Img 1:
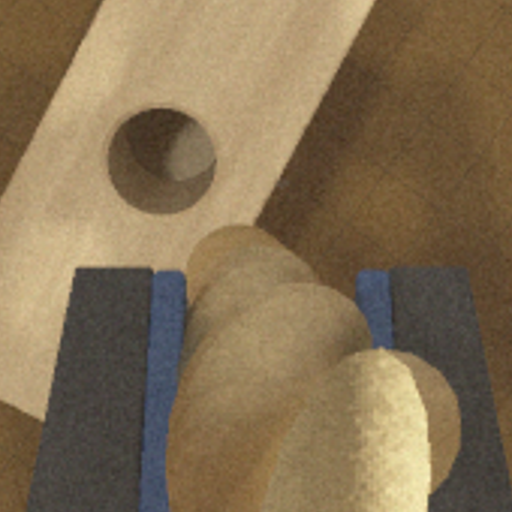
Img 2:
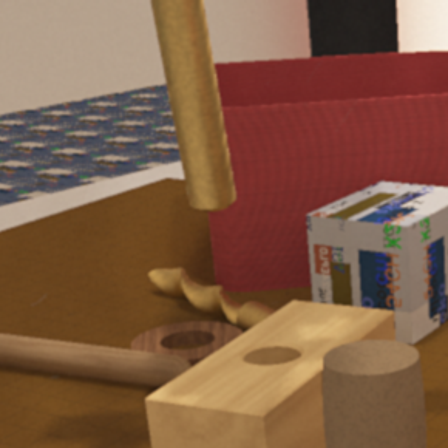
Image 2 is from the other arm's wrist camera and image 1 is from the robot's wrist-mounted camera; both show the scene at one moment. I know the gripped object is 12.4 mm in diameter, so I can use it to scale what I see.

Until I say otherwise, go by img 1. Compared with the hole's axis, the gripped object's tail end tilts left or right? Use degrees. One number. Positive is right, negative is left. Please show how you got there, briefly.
Leading end at (238, 276)
50 mm back along its center line: (254, 316)
If it were straight, that would be at (225, 411)
The difference has a component of 29.2 px right
At about 11.8 px/mm, that's 29.2 / 11.8 = 2.5 mm
Its tail end leans asin(2.5 / 50) = 3° that way, so its leading end points left
=> 3

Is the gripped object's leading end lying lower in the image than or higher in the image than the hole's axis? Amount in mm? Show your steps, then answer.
Leading end at (238, 276), hole at (161, 162)
Gap along the axis ≈ 40.2 mm
Pushed straight in, it lands at (244, 212)
Its miss has a component of 49.5 px down in the image
Scale that way ≈ 6.85 px/mm
Offset = 49.5 / 6.85 = 7.2 mm
=> 7.2 mm lower

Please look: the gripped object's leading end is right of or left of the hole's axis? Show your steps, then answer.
Leading end at (238, 276), hole at (161, 162)
Gap along the axis ≈ 40.2 mm
Pushed straight in, it lands at (244, 212)
Its miss has a component of 82.6 px right
Scale that way ≈ 6.94 px/mm
Offset = 82.6 / 6.94 = 11.9 mm
=> right

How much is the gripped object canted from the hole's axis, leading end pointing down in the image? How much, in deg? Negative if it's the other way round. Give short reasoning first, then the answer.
Leading end at (238, 276)
50 mm back along its center line: (254, 316)
If it were straight, that would be at (225, 411)
The difference has a component of 93.3 px up in the image
At about 11.46 px/mm, that's 93.3 / 11.46 = 8.1 mm
Its tail end leans asin(8.1 / 50) = 9° that way, so its leading end points down in the image
=> 9

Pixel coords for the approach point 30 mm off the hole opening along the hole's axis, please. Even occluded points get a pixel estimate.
(143, 200)

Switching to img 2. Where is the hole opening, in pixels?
(271, 353)

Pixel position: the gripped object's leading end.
(213, 203)

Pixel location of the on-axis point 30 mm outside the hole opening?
(261, 246)

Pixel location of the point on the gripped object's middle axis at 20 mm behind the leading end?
(200, 130)

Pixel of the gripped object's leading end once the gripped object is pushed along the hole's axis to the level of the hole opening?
(229, 346)

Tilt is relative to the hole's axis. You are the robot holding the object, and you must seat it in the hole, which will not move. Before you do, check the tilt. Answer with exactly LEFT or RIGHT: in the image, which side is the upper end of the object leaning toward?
LEFT
